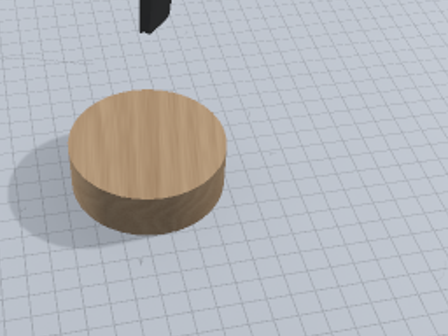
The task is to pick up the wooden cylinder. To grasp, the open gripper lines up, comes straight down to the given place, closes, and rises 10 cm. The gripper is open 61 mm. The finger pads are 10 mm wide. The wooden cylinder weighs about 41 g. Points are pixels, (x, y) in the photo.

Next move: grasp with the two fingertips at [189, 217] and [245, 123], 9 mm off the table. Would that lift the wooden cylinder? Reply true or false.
false
